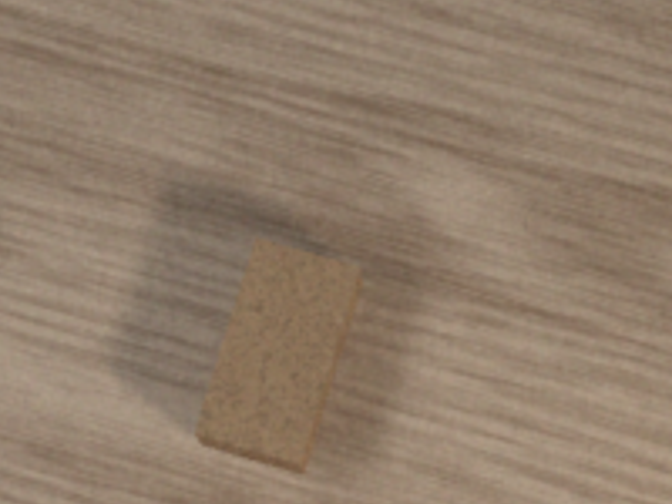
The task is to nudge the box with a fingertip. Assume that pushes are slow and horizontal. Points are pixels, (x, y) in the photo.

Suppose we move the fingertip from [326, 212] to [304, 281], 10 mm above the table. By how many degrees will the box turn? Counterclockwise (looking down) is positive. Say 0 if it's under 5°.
0
